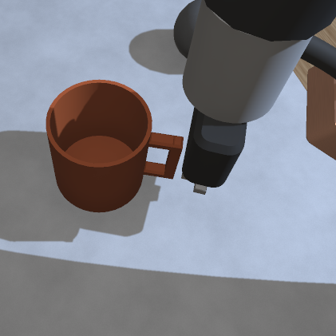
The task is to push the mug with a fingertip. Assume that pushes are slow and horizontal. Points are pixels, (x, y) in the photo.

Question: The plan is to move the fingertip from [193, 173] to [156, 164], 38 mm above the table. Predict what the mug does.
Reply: It slides along with almost no turn.
